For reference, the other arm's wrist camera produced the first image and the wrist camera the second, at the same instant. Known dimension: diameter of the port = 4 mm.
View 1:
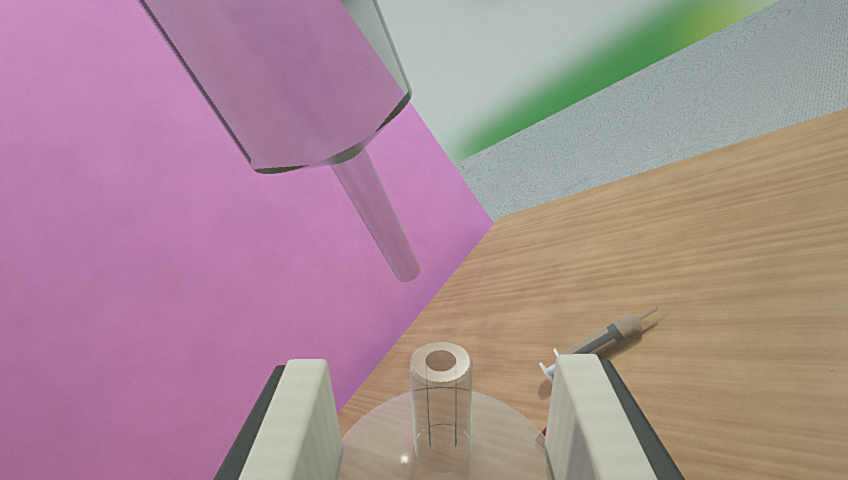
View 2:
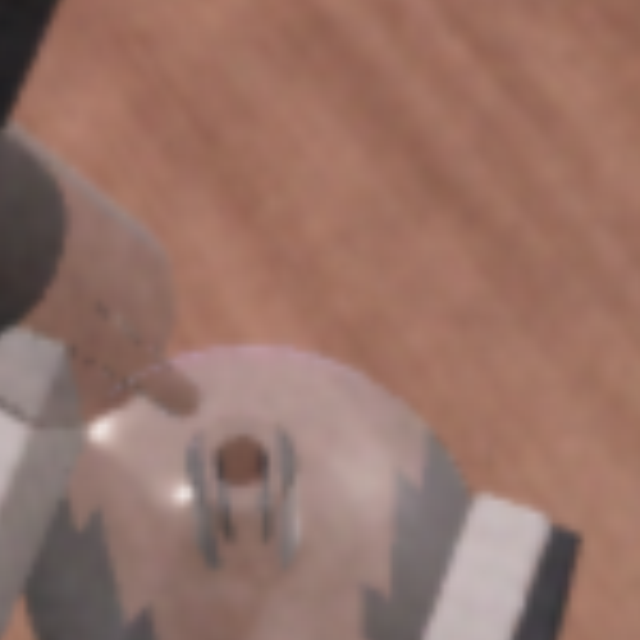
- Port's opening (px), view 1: [440, 360]
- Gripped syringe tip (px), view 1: [408, 272]
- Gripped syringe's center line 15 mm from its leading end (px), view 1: [348, 157]
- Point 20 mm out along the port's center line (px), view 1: [437, 219]
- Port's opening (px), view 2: [241, 461]
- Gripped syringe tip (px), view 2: [182, 398]
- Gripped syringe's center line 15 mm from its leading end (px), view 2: [91, 332]
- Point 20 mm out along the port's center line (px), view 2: [231, 362]
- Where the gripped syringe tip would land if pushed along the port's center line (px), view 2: [191, 466]
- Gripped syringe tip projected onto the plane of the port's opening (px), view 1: [414, 370]
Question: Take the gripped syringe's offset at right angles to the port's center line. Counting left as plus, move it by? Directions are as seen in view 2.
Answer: -3.7 mm
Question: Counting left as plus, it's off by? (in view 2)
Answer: 3.7 mm
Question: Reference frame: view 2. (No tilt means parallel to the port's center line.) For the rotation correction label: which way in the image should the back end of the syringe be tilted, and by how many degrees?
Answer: Right, 21°
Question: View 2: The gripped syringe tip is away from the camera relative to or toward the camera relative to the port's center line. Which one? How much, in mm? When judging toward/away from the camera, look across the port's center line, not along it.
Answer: 0.0 mm
